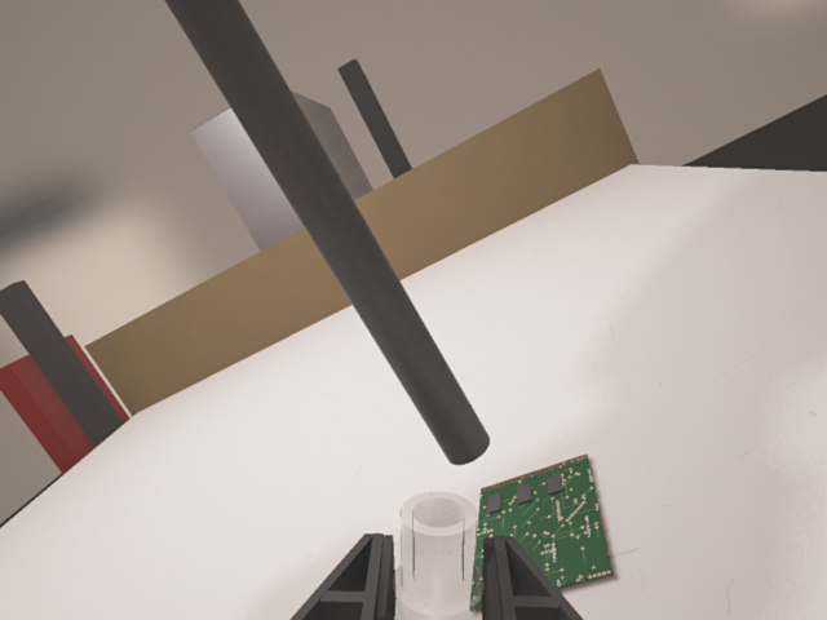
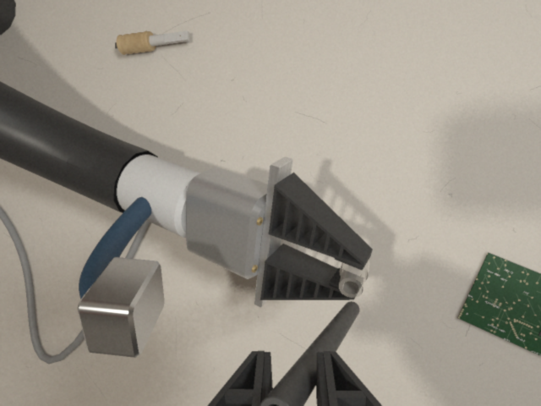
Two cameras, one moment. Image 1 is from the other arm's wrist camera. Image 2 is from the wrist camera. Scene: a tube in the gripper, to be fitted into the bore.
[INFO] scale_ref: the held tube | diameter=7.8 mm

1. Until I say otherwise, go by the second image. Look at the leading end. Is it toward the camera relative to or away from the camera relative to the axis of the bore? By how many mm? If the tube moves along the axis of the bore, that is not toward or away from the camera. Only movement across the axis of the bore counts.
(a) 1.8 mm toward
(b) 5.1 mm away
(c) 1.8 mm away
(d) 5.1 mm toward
b

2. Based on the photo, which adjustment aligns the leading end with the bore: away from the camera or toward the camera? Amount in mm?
5.1 mm toward

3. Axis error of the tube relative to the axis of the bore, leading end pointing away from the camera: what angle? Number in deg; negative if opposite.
28

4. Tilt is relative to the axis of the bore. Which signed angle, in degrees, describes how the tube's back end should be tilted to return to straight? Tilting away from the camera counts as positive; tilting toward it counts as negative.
+28°

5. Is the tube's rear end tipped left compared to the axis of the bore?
yes

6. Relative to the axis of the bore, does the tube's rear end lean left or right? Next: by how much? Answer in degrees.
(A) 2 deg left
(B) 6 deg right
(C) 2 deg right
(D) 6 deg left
D
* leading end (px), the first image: (468, 448)
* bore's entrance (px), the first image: (438, 512)
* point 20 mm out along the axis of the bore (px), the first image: (438, 397)
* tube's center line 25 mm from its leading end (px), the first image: (394, 323)
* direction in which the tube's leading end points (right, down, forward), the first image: [0.48, 0.82, 0.31]
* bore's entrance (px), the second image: (350, 287)
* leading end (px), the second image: (351, 309)
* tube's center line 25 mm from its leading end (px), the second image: (343, 320)
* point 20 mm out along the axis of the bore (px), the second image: (345, 313)
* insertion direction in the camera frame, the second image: [0.31, -0.42, 0.85]
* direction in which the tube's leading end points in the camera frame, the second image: [0.36, 0.07, 0.93]
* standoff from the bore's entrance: 10.1 mm
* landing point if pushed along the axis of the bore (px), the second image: (354, 296)
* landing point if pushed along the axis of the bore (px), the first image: (467, 503)

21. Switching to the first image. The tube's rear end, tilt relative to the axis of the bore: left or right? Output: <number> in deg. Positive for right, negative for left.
-27
